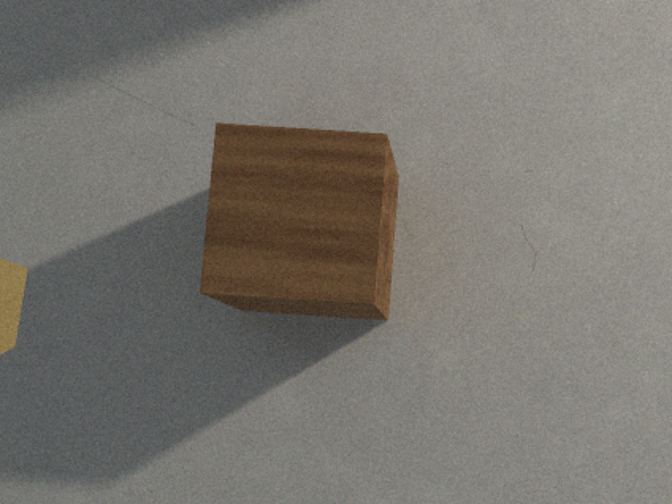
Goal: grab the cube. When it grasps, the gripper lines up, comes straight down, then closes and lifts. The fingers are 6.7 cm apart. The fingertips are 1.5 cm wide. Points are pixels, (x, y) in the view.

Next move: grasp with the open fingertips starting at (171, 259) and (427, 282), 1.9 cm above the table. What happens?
It's held firmly, and lifts cleanly.
